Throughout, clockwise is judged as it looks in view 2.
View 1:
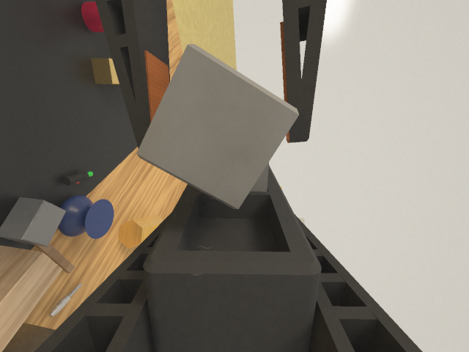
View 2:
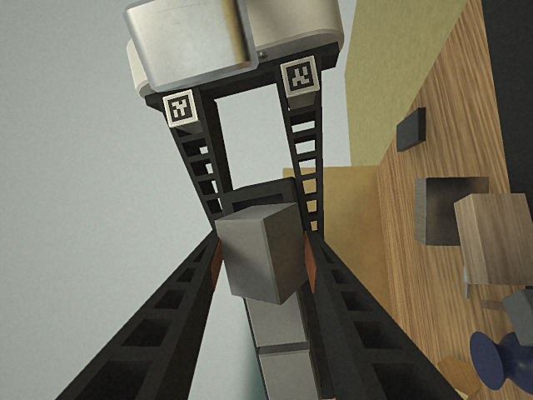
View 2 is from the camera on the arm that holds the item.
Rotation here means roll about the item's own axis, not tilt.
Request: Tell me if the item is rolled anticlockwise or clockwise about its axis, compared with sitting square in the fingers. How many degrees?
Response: anticlockwise, 15 deg
